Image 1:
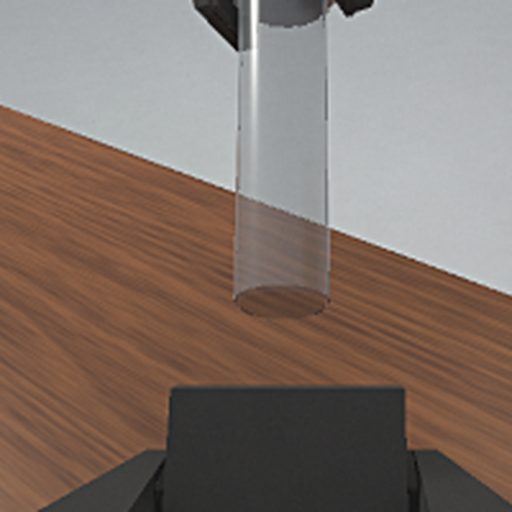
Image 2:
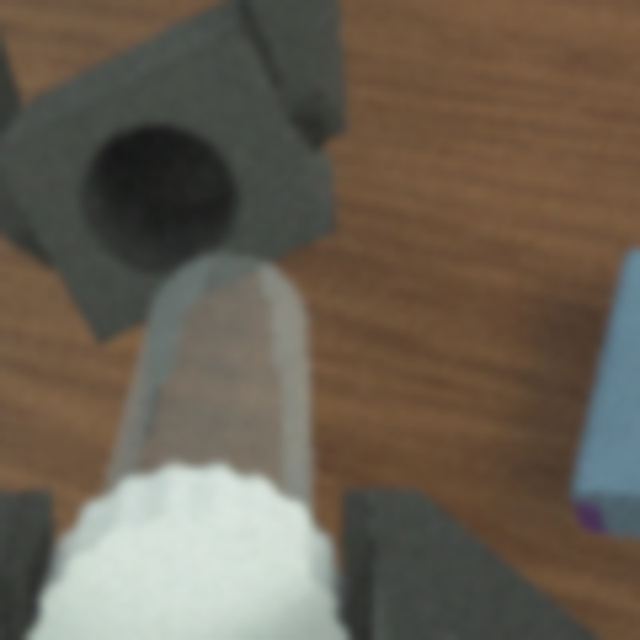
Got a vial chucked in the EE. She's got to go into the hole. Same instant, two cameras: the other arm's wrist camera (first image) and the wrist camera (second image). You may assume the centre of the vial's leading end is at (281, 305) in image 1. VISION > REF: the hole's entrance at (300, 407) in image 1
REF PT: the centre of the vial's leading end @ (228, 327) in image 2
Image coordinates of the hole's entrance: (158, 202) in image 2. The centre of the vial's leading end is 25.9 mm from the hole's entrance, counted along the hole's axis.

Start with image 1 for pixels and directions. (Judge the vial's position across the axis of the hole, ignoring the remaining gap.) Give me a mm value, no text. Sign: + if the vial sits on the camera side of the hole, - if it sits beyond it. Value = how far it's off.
-15
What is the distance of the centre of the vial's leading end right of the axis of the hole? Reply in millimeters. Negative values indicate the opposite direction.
-4
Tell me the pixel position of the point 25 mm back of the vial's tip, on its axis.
(282, 201)
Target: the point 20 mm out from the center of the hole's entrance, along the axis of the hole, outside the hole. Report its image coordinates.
(302, 309)
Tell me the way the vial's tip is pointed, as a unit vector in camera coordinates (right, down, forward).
[0.02, 0.96, -0.27]
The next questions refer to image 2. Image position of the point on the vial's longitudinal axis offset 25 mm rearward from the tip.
(221, 390)
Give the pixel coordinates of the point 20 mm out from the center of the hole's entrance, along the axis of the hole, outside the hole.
(146, 240)
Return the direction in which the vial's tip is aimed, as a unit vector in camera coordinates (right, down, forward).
[-0.03, -0.28, 0.96]
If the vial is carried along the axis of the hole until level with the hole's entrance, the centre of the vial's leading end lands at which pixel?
(235, 271)
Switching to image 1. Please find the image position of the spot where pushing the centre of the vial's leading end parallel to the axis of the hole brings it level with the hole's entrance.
(279, 422)
